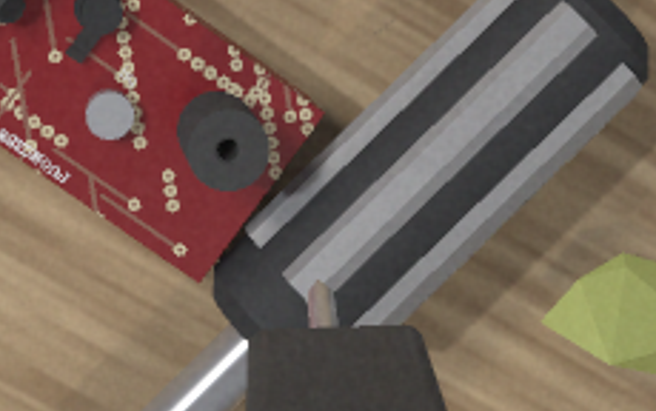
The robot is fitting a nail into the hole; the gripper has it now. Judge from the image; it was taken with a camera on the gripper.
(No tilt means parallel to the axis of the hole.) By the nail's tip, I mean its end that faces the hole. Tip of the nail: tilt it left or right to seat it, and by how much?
Left by 7°
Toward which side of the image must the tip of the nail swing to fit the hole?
Left
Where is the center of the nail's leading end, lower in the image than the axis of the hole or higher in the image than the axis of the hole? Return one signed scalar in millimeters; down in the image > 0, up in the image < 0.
0
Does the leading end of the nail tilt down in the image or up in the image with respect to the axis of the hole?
Up
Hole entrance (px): (228, 150)
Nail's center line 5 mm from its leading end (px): (321, 302)
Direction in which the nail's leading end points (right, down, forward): [0.01, -0.24, 0.97]
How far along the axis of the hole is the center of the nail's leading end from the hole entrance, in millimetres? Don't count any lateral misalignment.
Unclear from nearly end-on: about 60 to 84 mm. A look from the side would settle it.
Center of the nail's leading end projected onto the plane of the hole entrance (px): (234, 146)
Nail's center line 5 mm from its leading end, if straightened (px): (327, 296)
